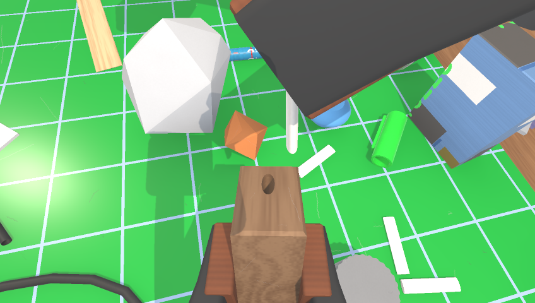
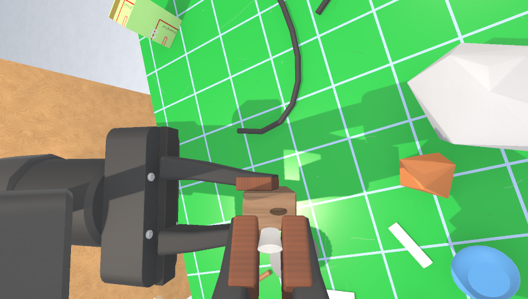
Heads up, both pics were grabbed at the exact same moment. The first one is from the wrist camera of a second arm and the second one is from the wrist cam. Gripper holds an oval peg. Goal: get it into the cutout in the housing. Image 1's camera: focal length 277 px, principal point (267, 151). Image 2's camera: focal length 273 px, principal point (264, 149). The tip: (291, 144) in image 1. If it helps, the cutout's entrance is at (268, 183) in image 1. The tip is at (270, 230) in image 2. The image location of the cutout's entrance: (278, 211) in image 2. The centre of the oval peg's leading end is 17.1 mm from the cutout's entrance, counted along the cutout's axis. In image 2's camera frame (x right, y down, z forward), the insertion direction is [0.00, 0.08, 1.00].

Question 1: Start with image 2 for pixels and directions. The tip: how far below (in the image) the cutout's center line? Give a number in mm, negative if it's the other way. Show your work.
Tip at (270, 230), cutout at (278, 211)
Gap along the axis ≈ 17.1 mm
Pushed straight in, it lands at (269, 223)
Its miss has a component of 11.7 px down in the image
Scale that way ≈ 2.04 px/mm
Offset = 11.7 / 2.04 = 5.7 mm
Answer: 5.7
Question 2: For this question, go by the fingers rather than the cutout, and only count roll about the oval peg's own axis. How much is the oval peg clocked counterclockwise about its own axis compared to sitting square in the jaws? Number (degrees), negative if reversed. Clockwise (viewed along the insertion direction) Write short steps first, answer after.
Across its tip, its midline runs from (261, 230) to (278, 230)
Square in the fingers, that would run from (261, 230) to (278, 230)
So it's rolled about 0°
Answer: 0
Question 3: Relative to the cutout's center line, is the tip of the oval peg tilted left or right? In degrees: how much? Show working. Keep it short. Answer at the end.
Tip at (270, 230)
30 mm back along its center line: (270, 245)
If it were straight, that would be at (272, 250)
The difference has a component of 2.5 px left
At about 3.07 px/mm, that's 2.5 / 3.07 = 0.8 mm
Its rear end leans asin(0.8 / 30) = 2° that way, so its tip points right
Answer: Right, 2°
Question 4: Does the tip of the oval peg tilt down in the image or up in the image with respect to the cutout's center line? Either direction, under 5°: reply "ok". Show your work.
Tip at (270, 230)
30 mm back along its center line: (270, 245)
If it were straight, that would be at (272, 250)
The difference has a component of 4.6 px up in the image
At about 3.15 px/mm, that's 4.6 / 3.15 = 1.5 mm
Its rear end leans asin(1.5 / 30) = 3° that way, so its tip points down in the image
Answer: ok
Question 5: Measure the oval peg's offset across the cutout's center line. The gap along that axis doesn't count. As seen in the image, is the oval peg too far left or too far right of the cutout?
Too far left
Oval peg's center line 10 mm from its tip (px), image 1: (292, 108)
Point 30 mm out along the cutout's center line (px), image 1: (268, 87)
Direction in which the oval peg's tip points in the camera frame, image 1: [0.05, 0.80, 0.60]
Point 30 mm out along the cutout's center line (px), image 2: (282, 222)
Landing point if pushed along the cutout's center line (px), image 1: (288, 194)
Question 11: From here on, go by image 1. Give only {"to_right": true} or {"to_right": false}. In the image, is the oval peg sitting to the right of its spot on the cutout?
{"to_right": true}
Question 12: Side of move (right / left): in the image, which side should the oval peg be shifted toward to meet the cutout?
Left
